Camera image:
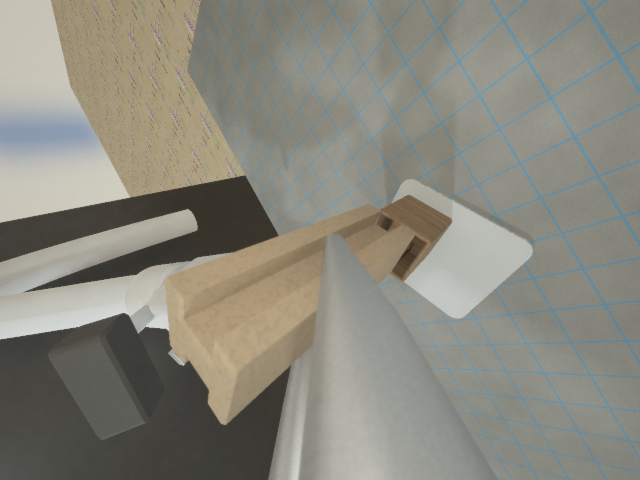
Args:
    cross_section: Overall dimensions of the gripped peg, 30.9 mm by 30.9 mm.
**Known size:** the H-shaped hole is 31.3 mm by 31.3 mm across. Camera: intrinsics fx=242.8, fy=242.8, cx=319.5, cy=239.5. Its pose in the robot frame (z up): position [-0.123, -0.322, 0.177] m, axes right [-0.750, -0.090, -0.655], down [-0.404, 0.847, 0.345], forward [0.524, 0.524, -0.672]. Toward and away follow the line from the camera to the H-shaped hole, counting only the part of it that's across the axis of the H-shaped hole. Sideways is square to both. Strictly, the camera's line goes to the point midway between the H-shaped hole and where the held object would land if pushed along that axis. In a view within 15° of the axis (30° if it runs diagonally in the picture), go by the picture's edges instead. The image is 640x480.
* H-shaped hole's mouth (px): (390, 247)
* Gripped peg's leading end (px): (380, 238)
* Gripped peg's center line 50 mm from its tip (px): (330, 270)
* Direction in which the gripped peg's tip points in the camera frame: [0.62, -0.28, 0.73]
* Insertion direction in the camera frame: [0.66, -0.35, 0.67]
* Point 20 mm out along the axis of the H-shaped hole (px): (375, 259)
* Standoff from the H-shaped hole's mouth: 11.1 mm
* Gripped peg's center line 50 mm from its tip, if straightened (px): (326, 276)
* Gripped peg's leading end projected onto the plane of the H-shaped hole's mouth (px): (389, 232)
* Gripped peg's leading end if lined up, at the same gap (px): (382, 253)

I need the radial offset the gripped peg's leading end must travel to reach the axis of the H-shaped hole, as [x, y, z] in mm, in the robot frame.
[-3.6, 8.8, 0.0]

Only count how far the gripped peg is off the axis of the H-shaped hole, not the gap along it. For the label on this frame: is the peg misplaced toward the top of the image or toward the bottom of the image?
Top

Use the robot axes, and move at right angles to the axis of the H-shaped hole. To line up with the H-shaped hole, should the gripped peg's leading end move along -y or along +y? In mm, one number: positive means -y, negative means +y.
-8.8

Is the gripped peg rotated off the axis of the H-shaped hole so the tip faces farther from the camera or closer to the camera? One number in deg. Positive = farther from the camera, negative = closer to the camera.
5

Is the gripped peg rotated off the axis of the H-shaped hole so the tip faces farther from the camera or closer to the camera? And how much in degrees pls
Farther, 5 degrees

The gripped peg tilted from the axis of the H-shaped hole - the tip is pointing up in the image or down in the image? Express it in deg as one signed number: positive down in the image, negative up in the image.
1

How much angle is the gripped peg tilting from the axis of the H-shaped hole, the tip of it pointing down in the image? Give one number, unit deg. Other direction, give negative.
1

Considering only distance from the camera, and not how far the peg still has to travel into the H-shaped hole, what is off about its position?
It is too close to the camera

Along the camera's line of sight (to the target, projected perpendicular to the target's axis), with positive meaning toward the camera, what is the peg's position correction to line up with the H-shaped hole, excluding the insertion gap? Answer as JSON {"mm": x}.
{"mm": -5.6}

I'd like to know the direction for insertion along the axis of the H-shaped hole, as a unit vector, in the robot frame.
[0.00, 0.00, -1.00]

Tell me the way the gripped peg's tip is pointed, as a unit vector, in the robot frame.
[0.03, 0.09, -1.00]

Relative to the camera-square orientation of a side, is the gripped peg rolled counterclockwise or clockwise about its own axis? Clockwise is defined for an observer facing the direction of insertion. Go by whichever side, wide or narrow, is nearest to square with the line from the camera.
Counterclockwise
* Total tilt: 5 degrees
